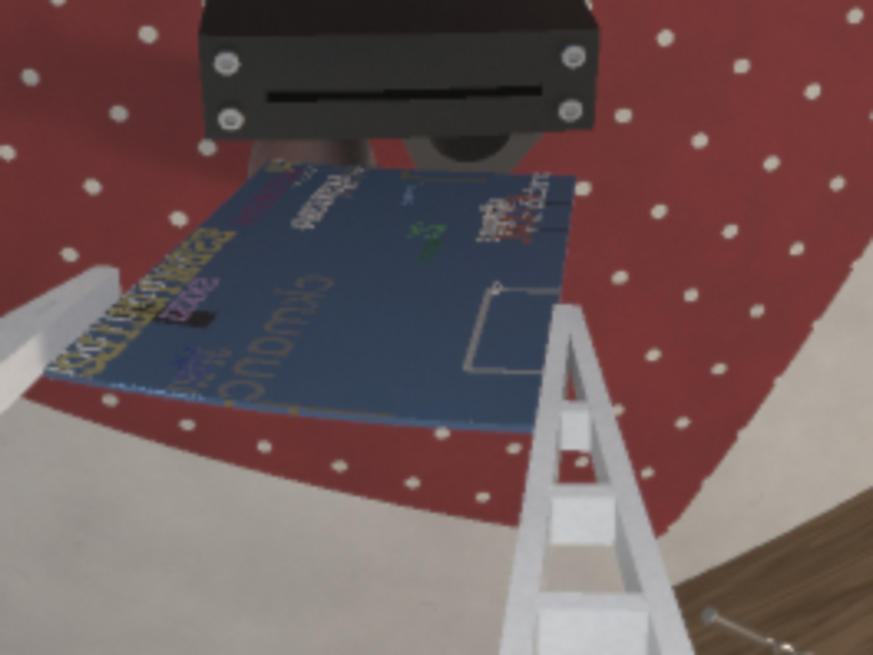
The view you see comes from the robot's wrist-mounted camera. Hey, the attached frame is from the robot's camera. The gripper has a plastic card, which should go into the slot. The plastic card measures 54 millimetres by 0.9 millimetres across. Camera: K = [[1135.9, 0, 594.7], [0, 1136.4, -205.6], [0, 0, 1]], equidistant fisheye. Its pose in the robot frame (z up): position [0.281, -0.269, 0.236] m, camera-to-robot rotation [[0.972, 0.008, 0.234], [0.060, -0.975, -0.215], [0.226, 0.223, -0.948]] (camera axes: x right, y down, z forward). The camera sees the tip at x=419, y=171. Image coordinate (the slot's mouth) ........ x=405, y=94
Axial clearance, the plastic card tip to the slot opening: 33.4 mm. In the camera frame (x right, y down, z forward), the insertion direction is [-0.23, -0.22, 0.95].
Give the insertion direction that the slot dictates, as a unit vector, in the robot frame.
[0.00, 0.00, -1.00]
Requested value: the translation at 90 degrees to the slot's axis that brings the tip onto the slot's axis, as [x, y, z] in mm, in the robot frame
[0.1, -2.4, 0.0]
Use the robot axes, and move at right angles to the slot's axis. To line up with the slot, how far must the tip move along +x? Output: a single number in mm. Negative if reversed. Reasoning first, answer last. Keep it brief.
Move right ≈ -0.3 mm, along [0.99, 0.14, 0.00]
Move farther from the camera ≈ 2.4 mm, along [0.14, -0.99, 0.00]
x: -0.3 × 0.99 + 2.4 × 0.14 = 0.0 mm
Final answer: 0.0
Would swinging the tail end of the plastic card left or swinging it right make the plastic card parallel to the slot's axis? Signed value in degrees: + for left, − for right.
-13
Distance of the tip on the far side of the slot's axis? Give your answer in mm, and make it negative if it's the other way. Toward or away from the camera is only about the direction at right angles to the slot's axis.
-2.4
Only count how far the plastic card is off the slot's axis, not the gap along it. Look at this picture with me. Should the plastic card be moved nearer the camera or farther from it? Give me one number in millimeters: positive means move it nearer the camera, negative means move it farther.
-2.4 mm
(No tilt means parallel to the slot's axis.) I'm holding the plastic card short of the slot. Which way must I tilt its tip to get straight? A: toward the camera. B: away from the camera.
A
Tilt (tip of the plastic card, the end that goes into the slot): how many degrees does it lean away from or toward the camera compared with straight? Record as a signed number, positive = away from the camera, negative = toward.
16°
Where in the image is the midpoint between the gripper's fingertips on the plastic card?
x=326, y=307
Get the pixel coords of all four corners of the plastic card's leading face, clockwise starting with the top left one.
x=277, y=160, x=568, y=174, x=568, y=179, x=277, y=165
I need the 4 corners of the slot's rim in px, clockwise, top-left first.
x=266, y=91, x=541, y=85, x=541, y=95, x=266, y=102
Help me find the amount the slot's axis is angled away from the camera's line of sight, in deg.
28°
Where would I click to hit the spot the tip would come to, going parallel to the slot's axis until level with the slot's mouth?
x=404, y=84
